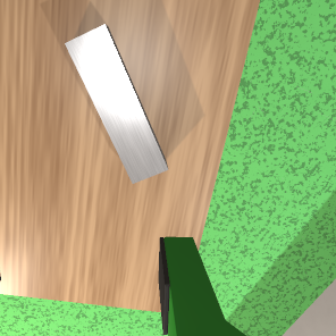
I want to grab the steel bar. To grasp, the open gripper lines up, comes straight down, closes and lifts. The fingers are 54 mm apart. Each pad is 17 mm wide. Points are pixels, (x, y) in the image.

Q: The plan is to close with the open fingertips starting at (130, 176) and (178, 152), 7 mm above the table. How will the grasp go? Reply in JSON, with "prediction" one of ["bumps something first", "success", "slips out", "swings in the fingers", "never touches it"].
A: {"prediction": "swings in the fingers"}
